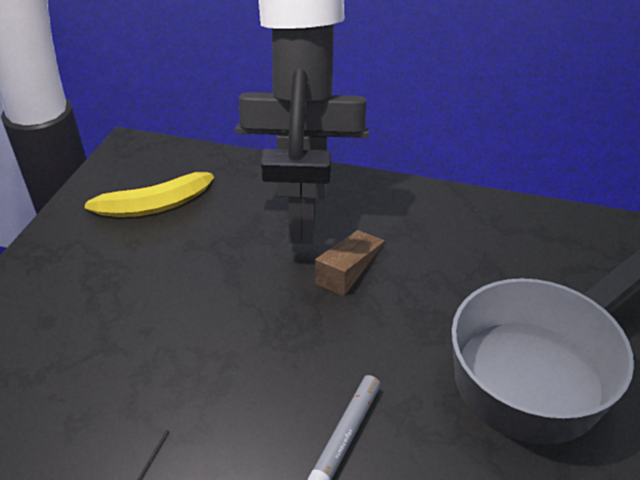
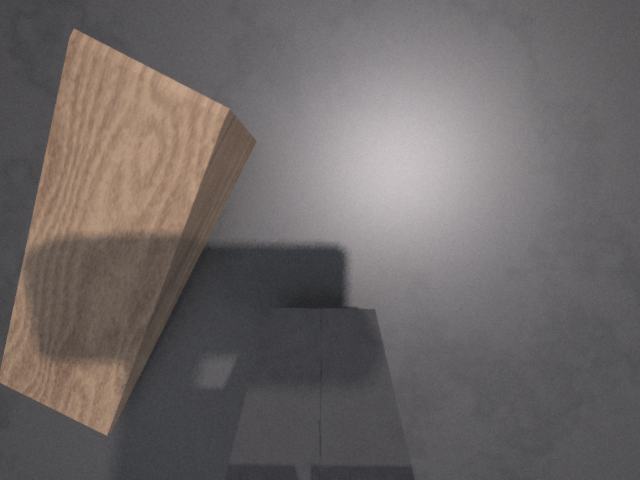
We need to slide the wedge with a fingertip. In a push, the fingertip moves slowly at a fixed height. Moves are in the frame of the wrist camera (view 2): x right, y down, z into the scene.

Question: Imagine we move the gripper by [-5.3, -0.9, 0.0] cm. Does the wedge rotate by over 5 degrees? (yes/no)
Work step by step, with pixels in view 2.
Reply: The push goes from [321, 330] to [108, 292].
In view 2, it goes mostly left.
The center of mass is at [130, 220].
The push's line passes below the center of mass.
Pushing left, below the center of mass, turns it clockwise.
Answer: yes

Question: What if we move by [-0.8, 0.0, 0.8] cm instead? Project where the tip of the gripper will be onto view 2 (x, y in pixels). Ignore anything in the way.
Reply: [293, 323]

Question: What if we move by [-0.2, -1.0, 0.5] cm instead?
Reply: [313, 287]
